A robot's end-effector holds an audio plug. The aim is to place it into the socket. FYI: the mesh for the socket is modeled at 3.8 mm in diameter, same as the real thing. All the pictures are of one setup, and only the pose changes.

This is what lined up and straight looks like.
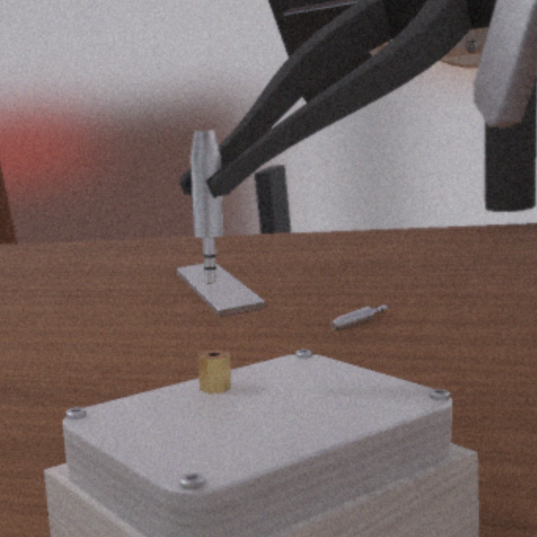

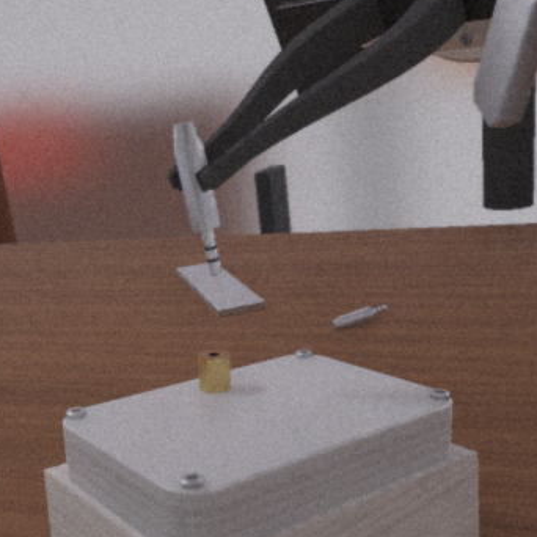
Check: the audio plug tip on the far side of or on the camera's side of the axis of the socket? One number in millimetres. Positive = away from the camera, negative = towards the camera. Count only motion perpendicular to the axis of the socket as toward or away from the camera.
-3

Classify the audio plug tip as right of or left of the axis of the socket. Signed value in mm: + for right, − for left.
+2

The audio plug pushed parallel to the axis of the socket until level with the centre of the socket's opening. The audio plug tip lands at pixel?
[219, 356]

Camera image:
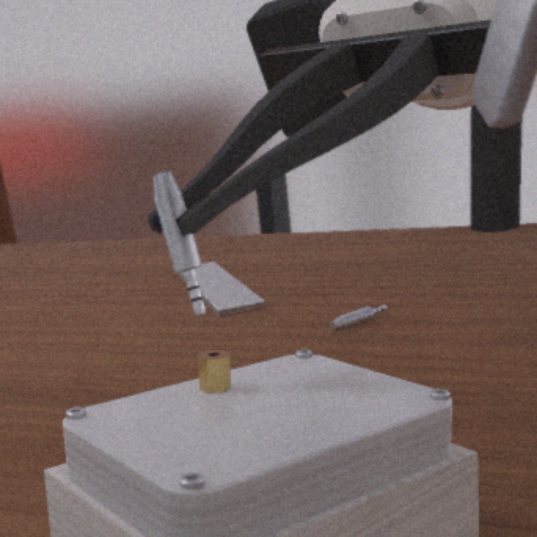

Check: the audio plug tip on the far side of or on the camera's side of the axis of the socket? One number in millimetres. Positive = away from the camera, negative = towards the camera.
+2

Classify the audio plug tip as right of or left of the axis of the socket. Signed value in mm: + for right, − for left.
-3

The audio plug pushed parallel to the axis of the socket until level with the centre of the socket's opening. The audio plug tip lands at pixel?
[202, 353]

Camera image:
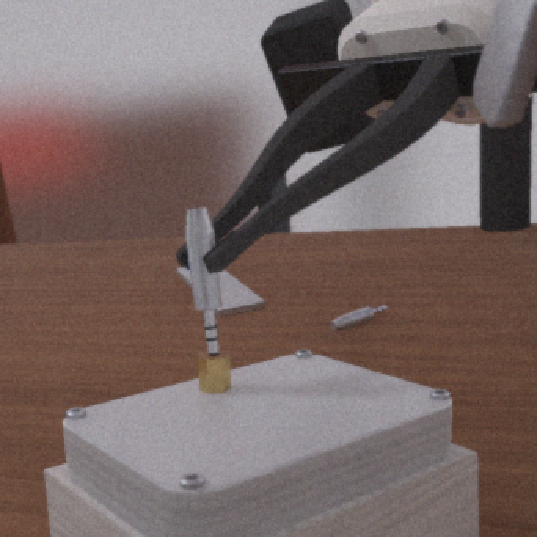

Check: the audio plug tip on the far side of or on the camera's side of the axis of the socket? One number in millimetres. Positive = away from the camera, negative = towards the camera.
0

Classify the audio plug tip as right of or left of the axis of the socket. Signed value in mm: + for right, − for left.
0

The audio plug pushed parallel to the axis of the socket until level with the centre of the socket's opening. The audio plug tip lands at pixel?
[213, 354]

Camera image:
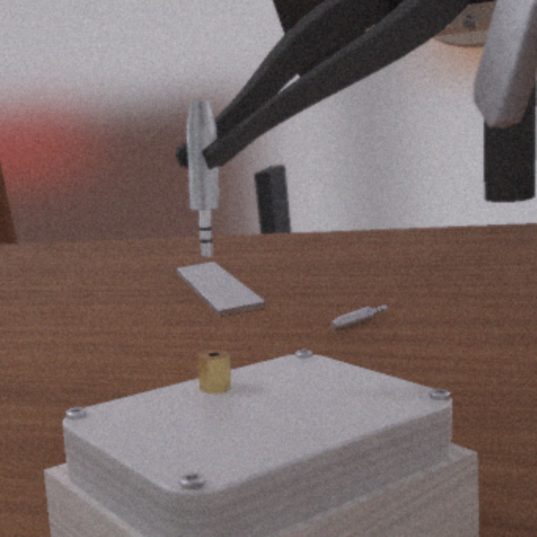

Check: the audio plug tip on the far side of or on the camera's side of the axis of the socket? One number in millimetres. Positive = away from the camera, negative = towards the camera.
+1

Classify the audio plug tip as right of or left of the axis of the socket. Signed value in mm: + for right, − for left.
-1

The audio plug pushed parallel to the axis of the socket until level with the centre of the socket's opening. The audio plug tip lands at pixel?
[211, 354]

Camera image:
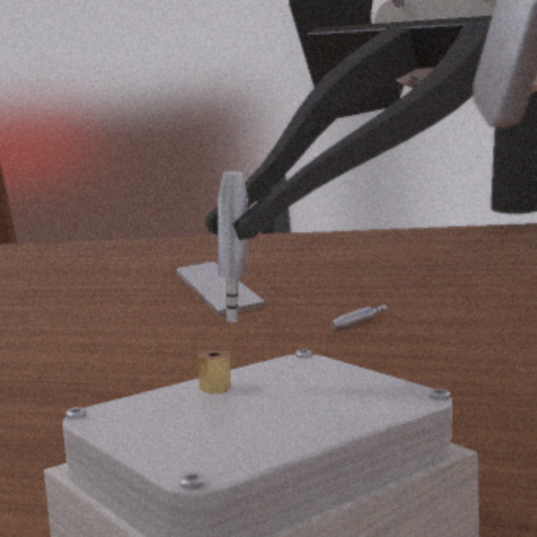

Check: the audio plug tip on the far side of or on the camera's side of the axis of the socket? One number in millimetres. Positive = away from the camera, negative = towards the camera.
-1

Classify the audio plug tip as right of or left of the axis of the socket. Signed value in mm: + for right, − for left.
+6

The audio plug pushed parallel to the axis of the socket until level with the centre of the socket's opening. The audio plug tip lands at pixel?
[233, 354]

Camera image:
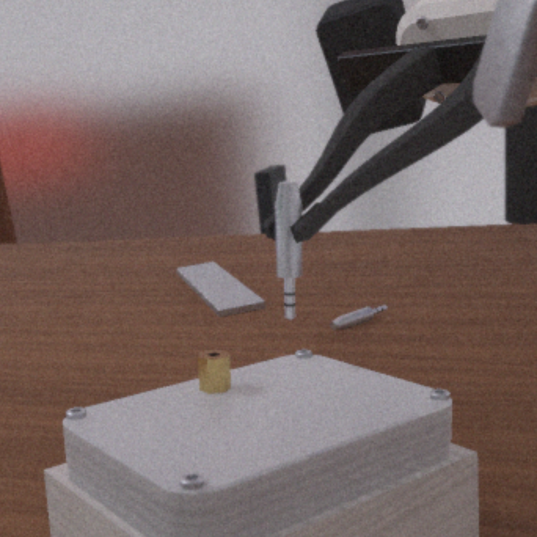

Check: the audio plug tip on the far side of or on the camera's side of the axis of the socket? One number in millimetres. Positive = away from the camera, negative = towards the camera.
+20

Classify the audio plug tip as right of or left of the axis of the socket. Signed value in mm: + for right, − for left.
+24

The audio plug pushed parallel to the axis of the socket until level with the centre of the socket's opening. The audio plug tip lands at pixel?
[290, 335]

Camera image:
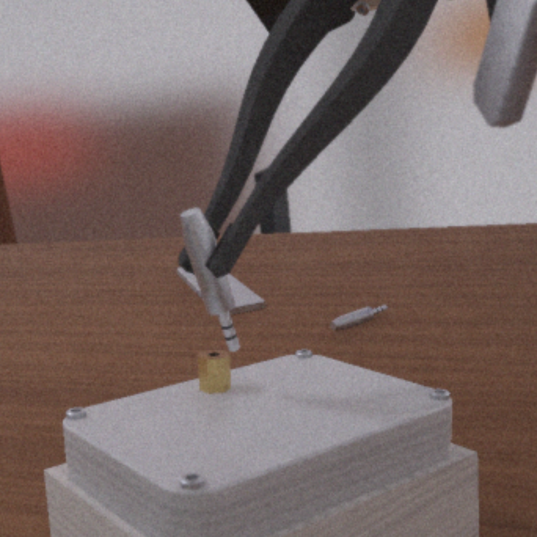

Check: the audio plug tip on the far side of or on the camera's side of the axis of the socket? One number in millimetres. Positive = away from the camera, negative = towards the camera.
-7

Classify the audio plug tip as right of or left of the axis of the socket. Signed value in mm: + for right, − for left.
+6

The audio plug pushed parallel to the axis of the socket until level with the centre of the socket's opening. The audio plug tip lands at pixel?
[235, 360]
